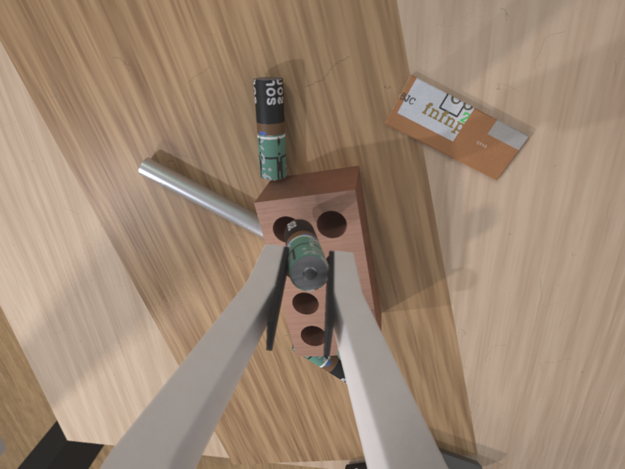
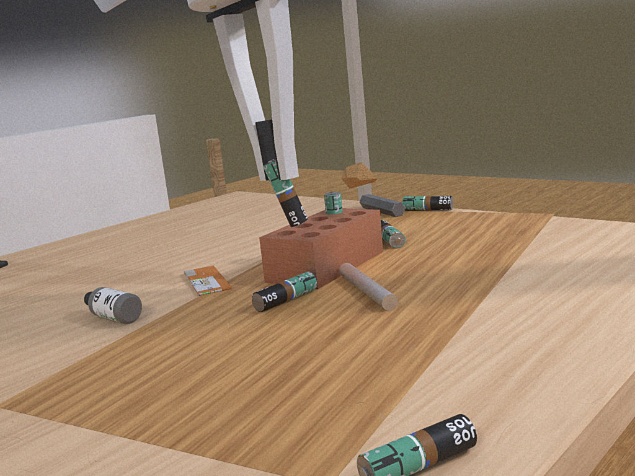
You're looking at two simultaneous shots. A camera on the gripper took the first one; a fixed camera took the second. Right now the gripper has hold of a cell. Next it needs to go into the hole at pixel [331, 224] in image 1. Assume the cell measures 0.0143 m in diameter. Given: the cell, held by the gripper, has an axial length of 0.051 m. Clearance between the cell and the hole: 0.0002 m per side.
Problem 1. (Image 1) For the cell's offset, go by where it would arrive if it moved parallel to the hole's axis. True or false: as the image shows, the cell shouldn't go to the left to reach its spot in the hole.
True

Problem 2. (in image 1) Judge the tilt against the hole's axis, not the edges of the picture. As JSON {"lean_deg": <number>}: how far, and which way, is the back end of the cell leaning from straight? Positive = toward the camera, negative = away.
{"lean_deg": 15}

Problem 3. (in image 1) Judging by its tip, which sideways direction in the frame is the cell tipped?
Left

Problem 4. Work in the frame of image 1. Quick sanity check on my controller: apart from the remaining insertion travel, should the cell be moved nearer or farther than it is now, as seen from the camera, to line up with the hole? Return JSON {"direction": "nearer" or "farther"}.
{"direction": "nearer"}
